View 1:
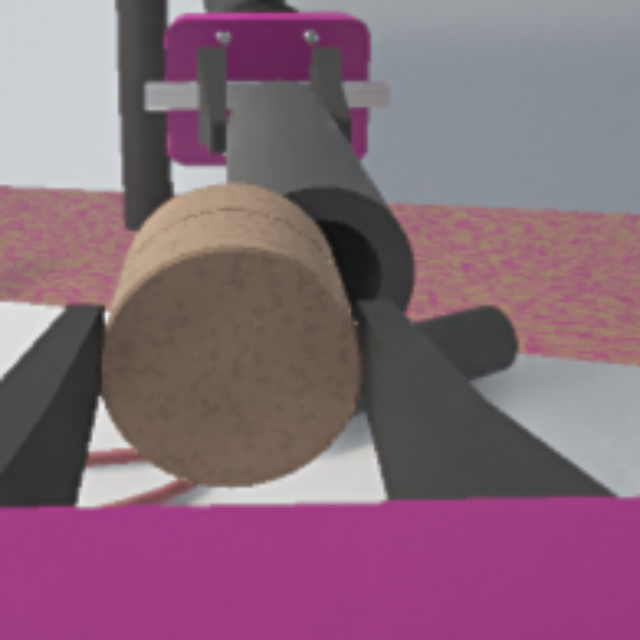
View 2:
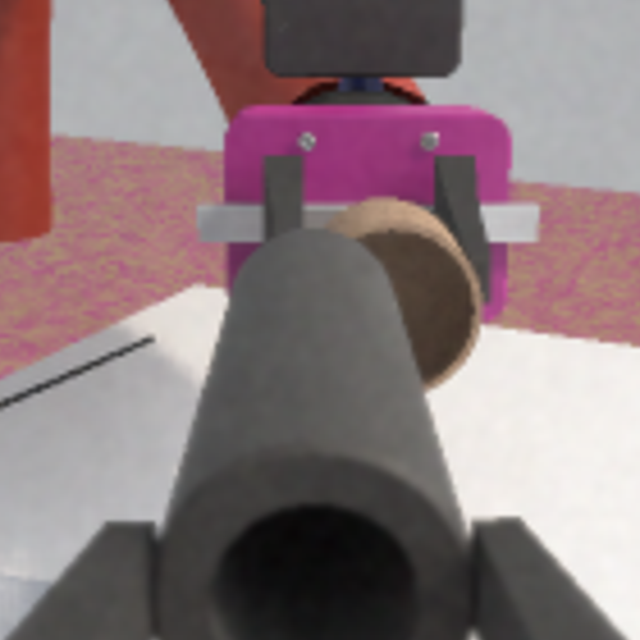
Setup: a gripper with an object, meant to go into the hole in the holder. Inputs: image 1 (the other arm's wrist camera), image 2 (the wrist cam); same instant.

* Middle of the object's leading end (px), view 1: (321, 277)
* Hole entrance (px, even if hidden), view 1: (230, 285)
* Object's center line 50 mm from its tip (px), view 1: (300, 204)
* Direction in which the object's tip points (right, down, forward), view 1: [0.03, 0.26, -0.97]
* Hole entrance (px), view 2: (392, 312)
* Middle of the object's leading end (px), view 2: (312, 310)
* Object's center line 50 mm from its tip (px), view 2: (313, 374)
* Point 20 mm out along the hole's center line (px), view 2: (398, 334)
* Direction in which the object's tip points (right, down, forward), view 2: [-0.04, -0.28, 0.96]
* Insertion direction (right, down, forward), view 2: [-0.04, -0.28, 0.96]
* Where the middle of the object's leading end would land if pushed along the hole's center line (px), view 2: (312, 309)
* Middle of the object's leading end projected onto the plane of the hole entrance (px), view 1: (322, 280)
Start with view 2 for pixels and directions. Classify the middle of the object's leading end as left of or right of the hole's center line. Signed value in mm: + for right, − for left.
-15.9
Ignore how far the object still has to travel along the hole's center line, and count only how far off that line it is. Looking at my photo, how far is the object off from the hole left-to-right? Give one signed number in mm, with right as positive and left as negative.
-15.9 mm
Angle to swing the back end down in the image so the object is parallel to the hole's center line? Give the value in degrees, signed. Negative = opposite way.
0.0
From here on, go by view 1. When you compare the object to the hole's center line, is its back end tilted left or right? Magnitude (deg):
0.0 deg
